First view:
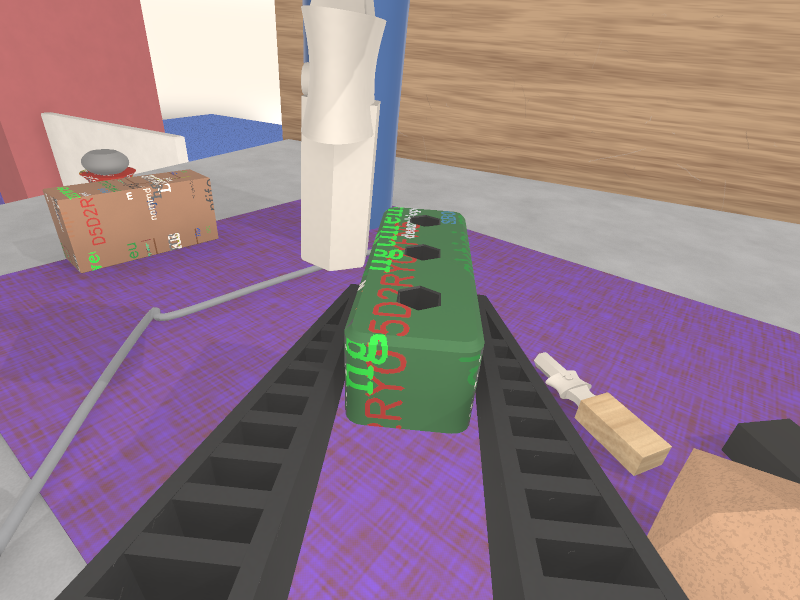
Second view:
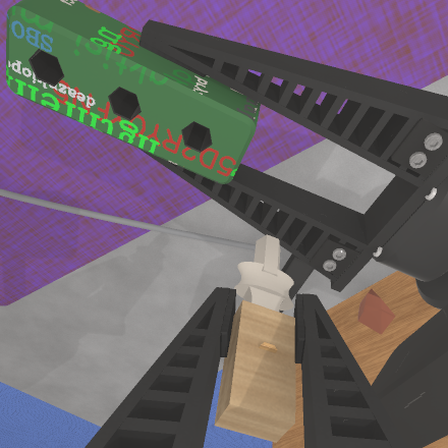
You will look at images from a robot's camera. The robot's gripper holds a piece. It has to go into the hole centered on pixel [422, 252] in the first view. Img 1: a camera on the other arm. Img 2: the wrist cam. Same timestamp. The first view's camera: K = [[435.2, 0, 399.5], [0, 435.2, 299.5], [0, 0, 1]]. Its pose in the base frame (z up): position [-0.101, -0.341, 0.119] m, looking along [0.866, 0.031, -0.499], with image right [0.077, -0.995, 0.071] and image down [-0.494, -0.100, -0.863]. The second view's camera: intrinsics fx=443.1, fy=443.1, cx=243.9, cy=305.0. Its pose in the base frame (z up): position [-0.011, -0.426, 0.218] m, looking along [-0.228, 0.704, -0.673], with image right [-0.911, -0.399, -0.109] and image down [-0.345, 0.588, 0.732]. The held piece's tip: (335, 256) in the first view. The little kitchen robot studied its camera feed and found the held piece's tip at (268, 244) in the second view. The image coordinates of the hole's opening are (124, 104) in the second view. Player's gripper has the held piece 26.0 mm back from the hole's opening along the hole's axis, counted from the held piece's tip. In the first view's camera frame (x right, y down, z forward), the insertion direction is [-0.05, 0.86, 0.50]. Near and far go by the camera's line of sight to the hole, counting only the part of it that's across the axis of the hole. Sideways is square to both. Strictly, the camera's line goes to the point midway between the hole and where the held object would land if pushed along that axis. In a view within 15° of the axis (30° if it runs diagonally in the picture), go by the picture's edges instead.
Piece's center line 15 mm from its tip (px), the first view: (340, 140)
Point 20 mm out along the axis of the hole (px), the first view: (428, 183)
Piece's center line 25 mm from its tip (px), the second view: (264, 292)
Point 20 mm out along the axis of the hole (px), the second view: (106, 132)
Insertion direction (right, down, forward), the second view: [0.11, -0.74, 0.66]
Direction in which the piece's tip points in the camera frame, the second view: [0.09, -0.70, 0.70]
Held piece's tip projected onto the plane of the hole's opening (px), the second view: (273, 202)
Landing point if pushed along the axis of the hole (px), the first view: (338, 400)
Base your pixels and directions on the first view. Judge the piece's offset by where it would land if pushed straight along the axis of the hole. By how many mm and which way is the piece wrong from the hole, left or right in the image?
16.0 mm left
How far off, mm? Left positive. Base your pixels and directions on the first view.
16.0 mm
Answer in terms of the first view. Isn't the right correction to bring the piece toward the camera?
No
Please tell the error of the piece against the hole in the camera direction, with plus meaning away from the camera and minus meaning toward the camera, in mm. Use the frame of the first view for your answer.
-62.5 mm
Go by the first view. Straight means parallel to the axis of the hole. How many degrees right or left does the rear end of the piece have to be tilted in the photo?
4° left.
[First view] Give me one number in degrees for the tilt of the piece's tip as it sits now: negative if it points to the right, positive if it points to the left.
+4°
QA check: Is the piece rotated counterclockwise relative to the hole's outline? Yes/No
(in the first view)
Yes
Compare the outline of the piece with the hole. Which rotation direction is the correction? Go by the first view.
Clockwise
